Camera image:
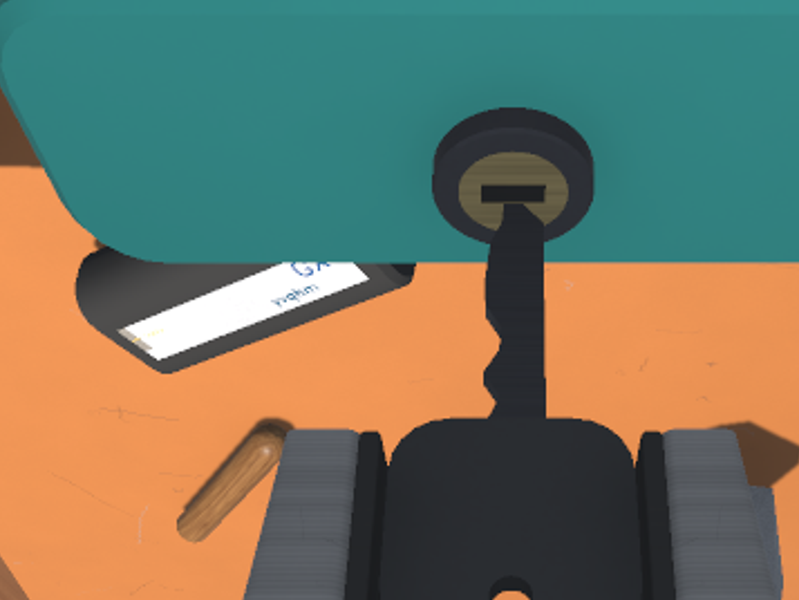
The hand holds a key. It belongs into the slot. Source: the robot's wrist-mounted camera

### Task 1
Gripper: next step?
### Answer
It's lined up and straight, so push it straight in.
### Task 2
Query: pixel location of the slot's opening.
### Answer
(513, 193)
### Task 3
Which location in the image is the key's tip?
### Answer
(513, 210)
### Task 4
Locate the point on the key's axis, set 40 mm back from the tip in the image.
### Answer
(511, 516)
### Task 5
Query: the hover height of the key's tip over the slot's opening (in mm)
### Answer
3 mm
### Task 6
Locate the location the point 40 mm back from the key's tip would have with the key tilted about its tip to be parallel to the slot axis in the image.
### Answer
(511, 516)
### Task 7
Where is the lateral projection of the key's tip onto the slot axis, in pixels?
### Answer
(513, 210)
